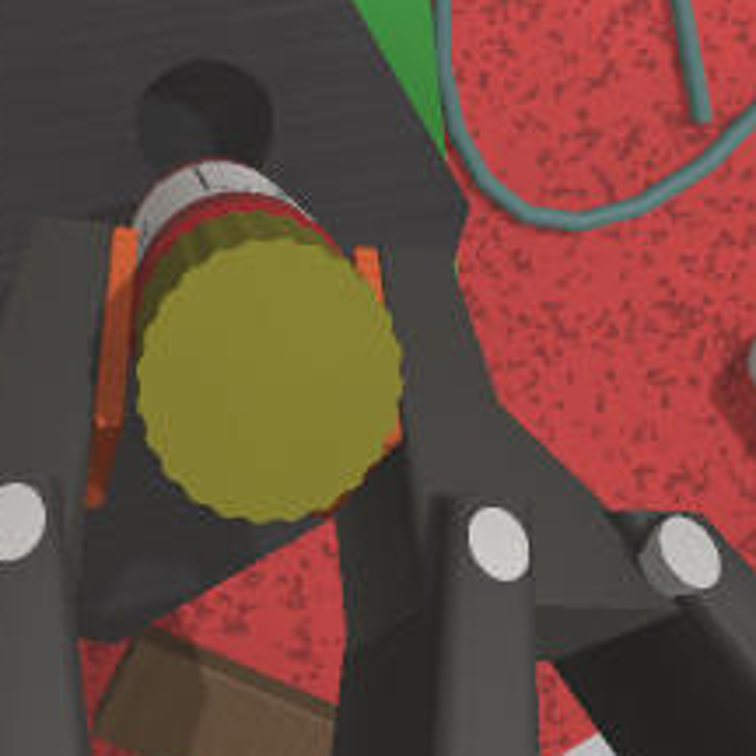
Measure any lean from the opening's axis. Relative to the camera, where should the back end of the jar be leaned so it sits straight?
Away from the camera
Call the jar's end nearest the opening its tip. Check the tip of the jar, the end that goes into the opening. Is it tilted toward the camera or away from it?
Away from it
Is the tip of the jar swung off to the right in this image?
No.
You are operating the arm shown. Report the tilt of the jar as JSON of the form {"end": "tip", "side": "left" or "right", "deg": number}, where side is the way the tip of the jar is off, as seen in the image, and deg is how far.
{"end": "tip", "side": "left", "deg": 4}
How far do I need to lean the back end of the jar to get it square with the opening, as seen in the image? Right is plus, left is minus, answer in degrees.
-4°
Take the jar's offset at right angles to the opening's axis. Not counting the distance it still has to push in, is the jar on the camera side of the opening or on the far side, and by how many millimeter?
On the far side, 4.7 mm.
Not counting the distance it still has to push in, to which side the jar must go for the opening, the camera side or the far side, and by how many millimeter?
To the camera side, 4.7 mm.
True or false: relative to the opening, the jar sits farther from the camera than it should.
True
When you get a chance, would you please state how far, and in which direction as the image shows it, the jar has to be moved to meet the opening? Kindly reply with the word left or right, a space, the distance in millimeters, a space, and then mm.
right 1.3 mm
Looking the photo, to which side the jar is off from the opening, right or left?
Left
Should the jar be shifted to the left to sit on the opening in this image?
No
